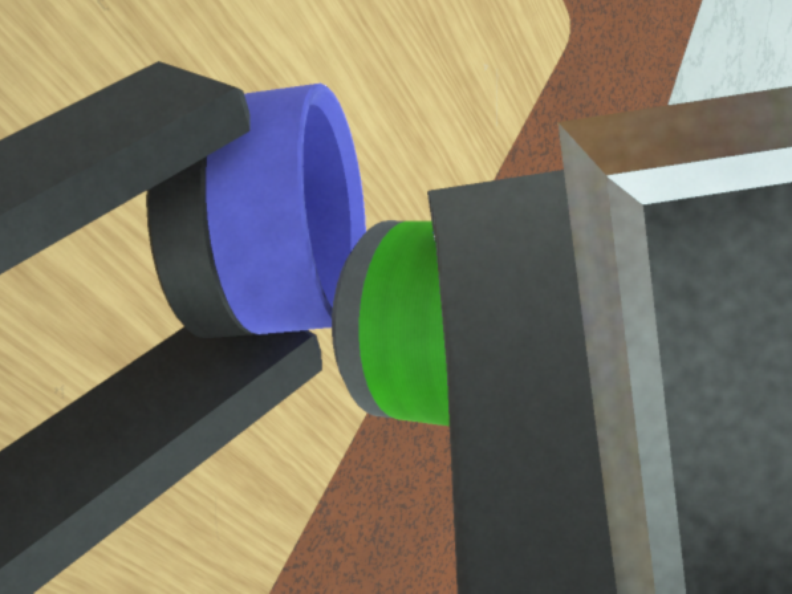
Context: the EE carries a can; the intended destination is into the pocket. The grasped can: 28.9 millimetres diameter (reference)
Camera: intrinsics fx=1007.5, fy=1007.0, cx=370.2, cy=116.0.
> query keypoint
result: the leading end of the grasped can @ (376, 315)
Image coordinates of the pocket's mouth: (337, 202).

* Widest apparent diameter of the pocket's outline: 203 px
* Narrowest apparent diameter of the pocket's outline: 51 px
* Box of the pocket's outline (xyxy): [307, 103, 362, 305]
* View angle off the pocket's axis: 75 deg
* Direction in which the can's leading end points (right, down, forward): [-0.86, 0.04, 0.51]
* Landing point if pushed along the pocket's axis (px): (341, 318)
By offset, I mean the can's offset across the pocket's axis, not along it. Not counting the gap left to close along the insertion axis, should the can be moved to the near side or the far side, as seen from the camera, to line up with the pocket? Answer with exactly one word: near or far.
far
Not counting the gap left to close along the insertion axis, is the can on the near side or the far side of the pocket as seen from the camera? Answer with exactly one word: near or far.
near
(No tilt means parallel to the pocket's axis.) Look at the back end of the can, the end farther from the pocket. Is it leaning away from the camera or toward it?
Toward it
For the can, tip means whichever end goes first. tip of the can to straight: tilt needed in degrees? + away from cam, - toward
-18°
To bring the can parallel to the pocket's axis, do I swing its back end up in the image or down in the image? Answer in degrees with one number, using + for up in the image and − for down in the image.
7
